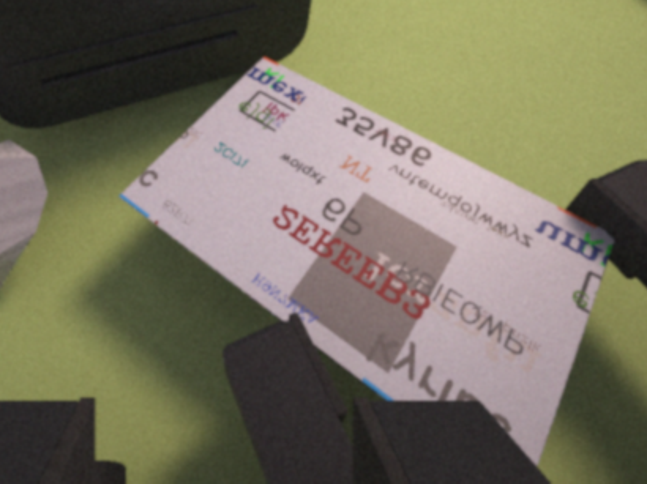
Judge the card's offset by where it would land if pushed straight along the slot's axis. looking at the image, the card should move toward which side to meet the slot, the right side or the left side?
the left side
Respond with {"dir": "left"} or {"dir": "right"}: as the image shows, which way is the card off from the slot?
{"dir": "right"}
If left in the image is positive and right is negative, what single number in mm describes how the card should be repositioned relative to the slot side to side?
+5 mm
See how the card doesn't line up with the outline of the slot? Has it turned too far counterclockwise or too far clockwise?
counterclockwise
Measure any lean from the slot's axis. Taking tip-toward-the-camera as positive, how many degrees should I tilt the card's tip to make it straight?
-7.8 degrees
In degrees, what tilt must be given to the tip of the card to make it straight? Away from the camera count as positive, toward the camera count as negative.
+7.8°
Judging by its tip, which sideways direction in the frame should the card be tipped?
Right
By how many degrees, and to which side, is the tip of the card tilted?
28.1° to the left
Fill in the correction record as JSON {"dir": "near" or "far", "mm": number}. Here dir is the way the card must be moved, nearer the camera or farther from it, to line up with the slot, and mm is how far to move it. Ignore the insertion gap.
{"dir": "near", "mm": 2}
